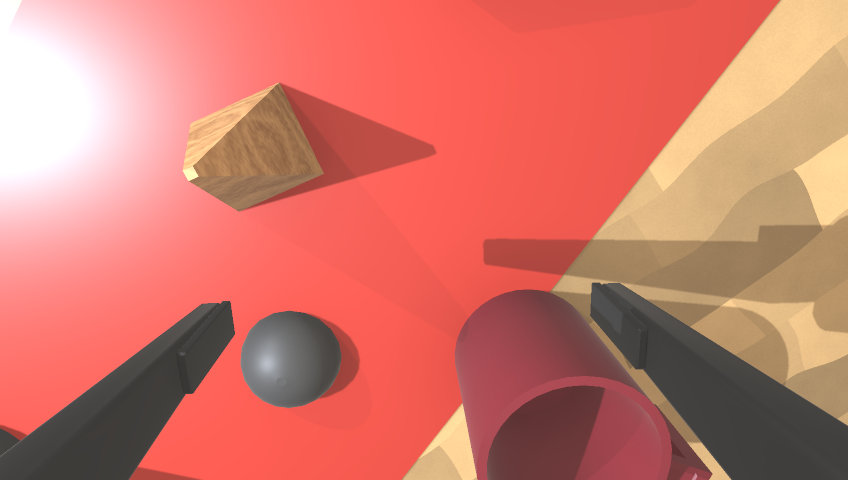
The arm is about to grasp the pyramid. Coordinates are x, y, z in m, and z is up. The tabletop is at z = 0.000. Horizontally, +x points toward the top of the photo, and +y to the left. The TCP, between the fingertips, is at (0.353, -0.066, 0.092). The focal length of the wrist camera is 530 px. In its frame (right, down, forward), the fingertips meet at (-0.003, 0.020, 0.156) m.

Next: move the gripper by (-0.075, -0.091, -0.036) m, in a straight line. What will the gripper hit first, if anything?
The mug

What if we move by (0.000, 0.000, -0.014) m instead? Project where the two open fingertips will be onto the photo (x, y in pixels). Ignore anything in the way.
(247, 299) and (575, 283)

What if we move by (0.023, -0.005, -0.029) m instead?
(268, 219) and (581, 204)
